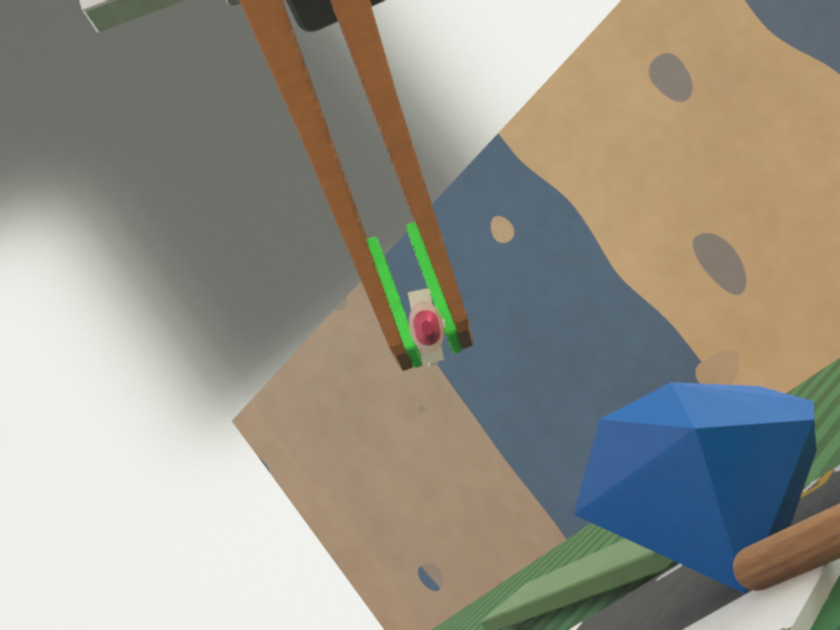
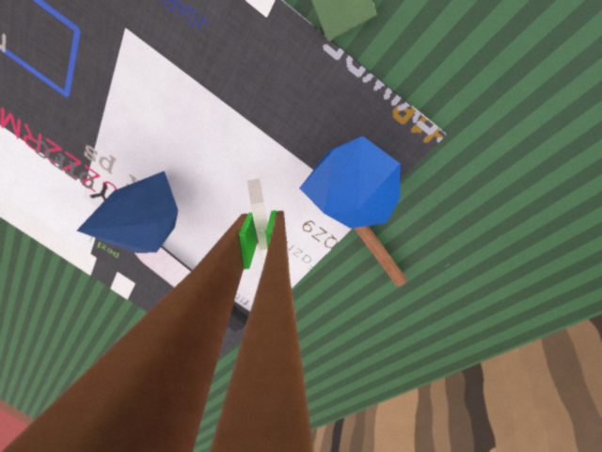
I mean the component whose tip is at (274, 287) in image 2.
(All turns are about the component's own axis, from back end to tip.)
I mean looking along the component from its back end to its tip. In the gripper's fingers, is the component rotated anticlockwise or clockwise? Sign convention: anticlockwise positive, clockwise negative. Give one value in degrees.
8.6
